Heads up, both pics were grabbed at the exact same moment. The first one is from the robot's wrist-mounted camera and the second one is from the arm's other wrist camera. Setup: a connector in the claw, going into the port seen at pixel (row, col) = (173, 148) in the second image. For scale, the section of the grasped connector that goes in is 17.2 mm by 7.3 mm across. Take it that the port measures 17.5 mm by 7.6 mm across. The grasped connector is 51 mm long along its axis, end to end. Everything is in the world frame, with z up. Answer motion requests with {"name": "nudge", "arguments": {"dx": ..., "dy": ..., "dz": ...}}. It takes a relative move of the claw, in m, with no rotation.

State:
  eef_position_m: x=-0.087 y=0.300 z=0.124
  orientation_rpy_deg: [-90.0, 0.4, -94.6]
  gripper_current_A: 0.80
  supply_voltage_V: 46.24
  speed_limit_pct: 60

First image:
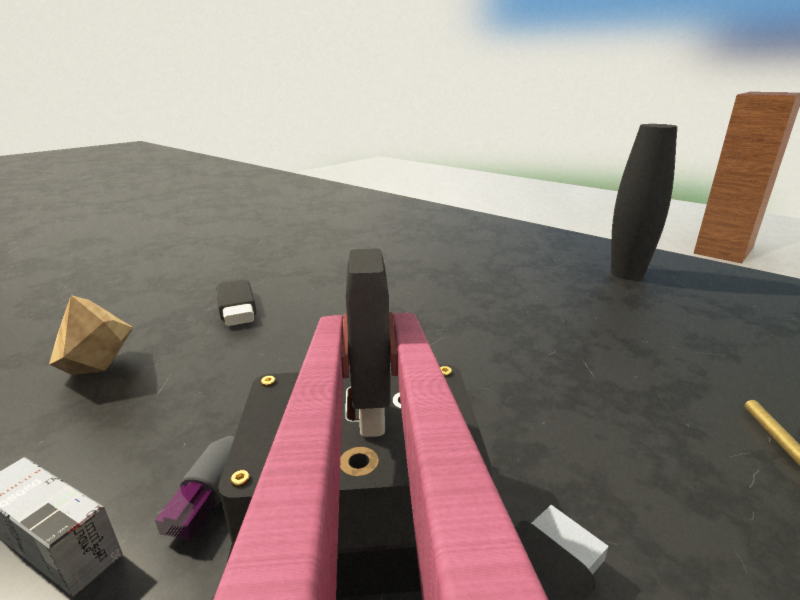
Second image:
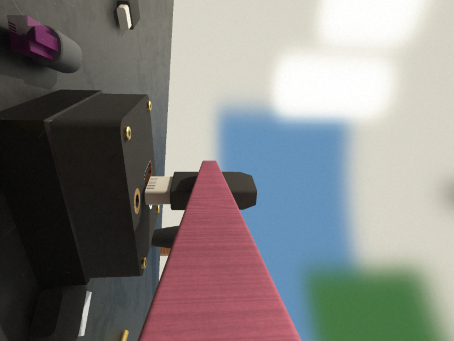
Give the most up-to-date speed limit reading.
60%
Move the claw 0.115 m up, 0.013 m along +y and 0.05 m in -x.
{"name": "nudge", "arguments": {"dx": -0.050, "dy": 0.013, "dz": 0.115}}
